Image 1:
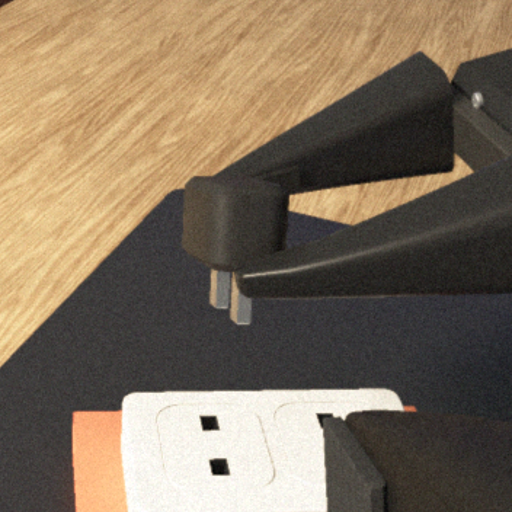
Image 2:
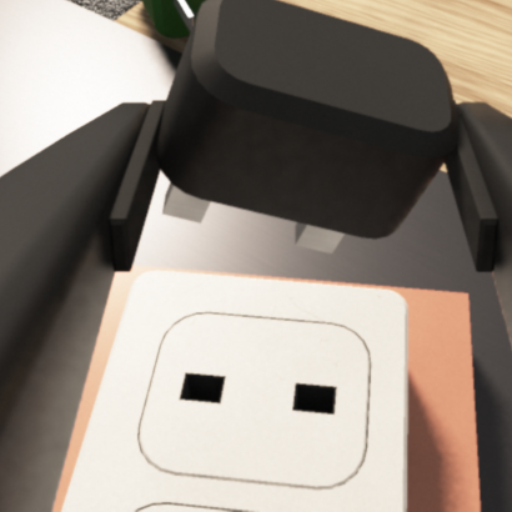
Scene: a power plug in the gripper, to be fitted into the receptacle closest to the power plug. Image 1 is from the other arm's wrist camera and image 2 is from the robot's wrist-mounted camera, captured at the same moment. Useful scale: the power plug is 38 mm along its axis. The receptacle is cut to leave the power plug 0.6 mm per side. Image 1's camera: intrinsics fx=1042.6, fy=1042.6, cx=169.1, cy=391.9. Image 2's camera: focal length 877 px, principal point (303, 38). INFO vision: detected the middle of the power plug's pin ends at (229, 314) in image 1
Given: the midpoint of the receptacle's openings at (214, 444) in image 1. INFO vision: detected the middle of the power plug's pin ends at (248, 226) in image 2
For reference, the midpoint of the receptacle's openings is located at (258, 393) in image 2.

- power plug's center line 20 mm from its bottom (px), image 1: (232, 245)
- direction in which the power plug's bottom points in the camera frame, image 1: [-0.03, 0.96, 0.28]
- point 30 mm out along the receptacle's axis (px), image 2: (253, 298)
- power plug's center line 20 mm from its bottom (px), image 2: (290, 146)
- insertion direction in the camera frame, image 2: [0.00, 0.79, 0.61]
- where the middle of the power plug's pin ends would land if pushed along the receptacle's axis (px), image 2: (258, 393)
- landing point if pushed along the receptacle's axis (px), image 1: (214, 444)

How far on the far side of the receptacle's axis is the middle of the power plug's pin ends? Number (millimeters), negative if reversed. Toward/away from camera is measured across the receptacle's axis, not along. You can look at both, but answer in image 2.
0.0

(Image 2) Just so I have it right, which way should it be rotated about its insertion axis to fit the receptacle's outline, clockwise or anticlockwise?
Clockwise

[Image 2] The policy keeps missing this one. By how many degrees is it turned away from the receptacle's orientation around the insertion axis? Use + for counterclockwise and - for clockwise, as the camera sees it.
6°

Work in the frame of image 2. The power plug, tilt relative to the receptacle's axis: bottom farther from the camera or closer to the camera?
farther

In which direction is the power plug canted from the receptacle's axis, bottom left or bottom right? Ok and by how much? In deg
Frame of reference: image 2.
20° left

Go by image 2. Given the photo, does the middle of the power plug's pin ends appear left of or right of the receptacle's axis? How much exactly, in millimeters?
0.1 mm left

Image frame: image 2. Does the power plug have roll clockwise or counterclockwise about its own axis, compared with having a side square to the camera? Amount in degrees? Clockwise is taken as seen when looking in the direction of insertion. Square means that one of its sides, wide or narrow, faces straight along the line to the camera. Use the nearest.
19° counterclockwise
